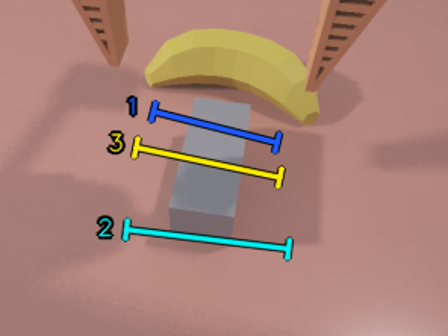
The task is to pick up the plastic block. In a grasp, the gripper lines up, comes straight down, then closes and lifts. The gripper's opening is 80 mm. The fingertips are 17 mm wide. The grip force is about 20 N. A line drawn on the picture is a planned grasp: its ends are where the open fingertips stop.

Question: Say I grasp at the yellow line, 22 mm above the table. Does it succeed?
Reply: Yes.
